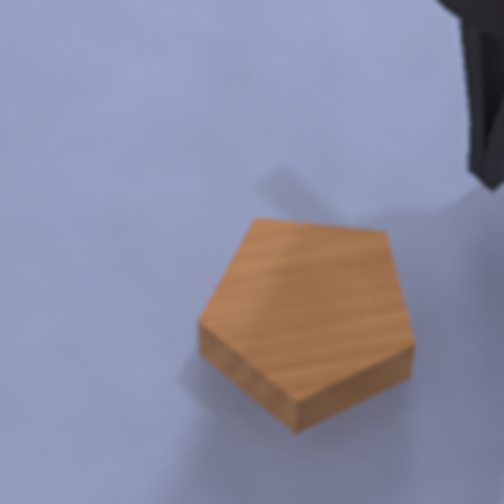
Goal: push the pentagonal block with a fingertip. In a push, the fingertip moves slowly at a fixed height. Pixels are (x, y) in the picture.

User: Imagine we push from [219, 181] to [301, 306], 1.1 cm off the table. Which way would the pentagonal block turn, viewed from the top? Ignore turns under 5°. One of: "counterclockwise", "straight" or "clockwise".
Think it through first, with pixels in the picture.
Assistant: In the picture, it goes mostly down.
The center of mass is at [309, 319].
The push's line passes through the center of mass.
Pushing down, through the center of mass, slides it with almost no turn.
Answer: straight
